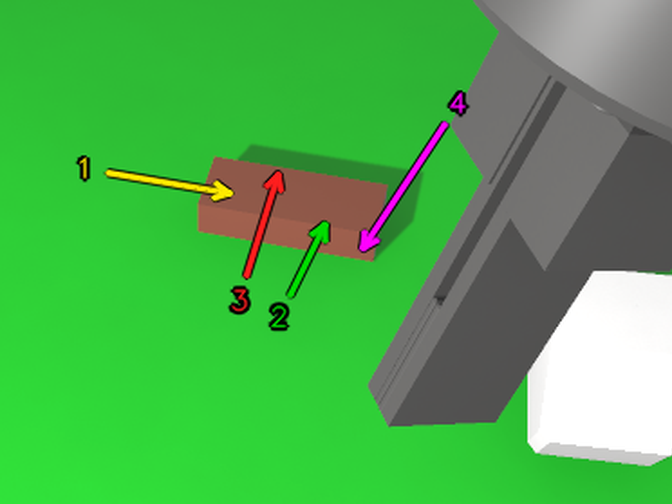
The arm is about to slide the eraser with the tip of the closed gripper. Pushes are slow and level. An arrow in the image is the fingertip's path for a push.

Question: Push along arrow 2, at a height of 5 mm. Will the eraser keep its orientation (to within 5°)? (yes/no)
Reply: no
